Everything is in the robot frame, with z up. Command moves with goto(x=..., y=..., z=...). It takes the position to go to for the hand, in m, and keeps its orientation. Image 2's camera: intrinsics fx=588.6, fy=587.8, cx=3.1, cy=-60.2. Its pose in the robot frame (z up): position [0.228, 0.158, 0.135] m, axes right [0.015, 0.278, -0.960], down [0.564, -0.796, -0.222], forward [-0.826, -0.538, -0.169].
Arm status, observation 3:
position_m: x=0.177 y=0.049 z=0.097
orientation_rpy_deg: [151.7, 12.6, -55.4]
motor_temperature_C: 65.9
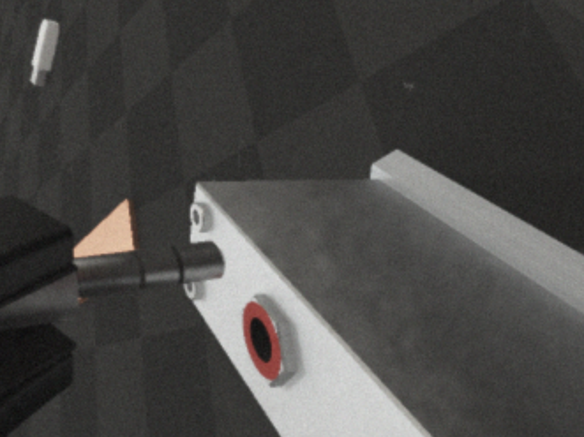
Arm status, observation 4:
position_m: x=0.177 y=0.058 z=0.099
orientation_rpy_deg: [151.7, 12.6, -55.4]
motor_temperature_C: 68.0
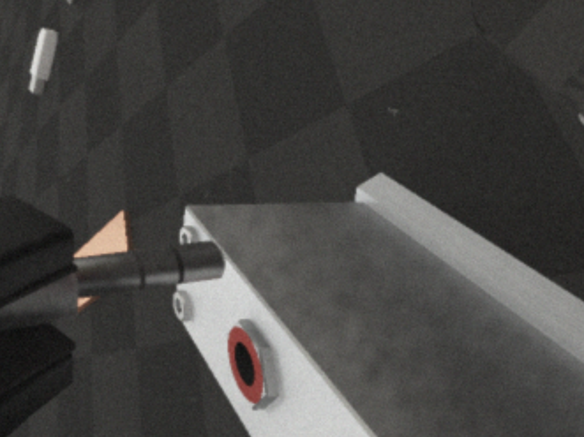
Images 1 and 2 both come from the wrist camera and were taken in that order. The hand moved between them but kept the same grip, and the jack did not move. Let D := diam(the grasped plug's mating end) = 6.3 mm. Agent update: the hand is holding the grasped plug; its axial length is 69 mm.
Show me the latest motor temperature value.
68.0 C
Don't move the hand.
goto(x=0.177, y=0.058, z=0.099)
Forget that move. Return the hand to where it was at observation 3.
goto(x=0.177, y=0.049, z=0.097)
